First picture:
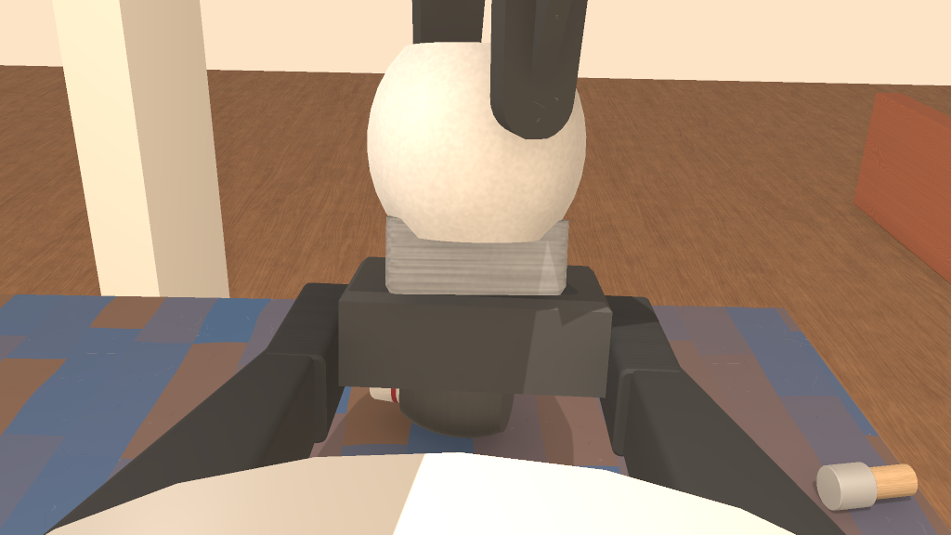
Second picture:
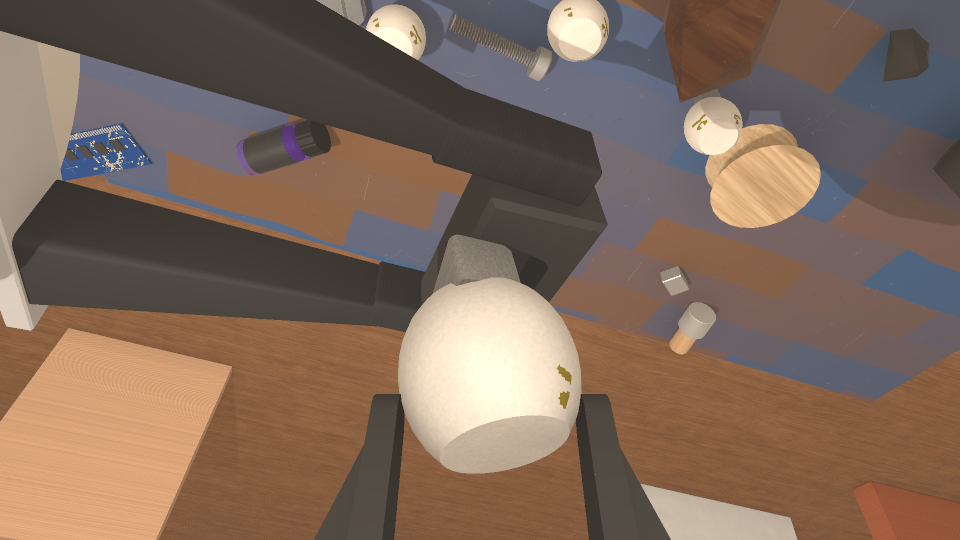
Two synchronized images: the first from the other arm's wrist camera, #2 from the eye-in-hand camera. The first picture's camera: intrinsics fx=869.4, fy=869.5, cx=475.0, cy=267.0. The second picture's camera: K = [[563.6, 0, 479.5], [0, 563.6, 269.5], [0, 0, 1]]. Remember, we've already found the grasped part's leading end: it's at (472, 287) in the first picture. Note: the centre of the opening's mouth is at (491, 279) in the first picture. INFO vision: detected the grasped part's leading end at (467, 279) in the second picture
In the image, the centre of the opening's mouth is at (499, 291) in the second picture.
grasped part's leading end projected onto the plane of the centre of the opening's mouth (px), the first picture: (472, 293)
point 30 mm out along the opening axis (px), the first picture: (499, 104)
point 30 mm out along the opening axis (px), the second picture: (517, 413)
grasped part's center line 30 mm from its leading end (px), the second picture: (496, 406)
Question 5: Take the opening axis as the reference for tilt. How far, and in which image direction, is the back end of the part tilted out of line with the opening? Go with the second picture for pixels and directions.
5.4° to the right
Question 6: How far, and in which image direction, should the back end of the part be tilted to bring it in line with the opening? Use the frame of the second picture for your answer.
5.4° to the left
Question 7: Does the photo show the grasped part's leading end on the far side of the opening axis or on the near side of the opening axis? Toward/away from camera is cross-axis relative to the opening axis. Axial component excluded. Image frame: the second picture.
near side
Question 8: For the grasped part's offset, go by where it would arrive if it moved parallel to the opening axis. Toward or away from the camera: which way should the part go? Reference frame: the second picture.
Away from the camera
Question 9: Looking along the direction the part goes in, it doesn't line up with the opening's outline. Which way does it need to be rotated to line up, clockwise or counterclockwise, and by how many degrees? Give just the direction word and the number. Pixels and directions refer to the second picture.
clockwise 7.6
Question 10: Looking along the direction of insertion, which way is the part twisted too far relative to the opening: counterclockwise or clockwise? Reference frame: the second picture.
counterclockwise
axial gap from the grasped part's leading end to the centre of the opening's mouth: 1 mm
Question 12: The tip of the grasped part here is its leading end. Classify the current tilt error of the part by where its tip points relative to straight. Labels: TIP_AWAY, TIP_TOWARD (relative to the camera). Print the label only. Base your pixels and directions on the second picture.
TIP_TOWARD
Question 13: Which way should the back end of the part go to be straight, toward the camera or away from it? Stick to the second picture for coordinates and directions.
Toward the camera, by 2.0°.
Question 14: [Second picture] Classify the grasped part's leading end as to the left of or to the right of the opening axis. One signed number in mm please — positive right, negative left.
-7
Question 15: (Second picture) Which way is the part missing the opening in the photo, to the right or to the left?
It's missing it to the left.
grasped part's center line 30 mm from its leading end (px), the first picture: (478, 100)
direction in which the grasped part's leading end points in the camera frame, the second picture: [-0.19, -0.76, 0.62]
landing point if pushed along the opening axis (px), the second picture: (467, 275)
